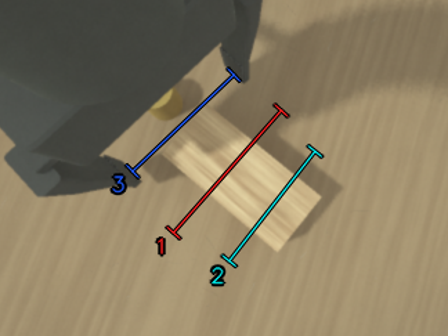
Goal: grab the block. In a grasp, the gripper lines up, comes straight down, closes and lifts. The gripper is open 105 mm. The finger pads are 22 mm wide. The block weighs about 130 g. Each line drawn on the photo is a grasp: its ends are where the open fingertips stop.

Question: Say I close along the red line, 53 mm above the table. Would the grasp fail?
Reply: Yes
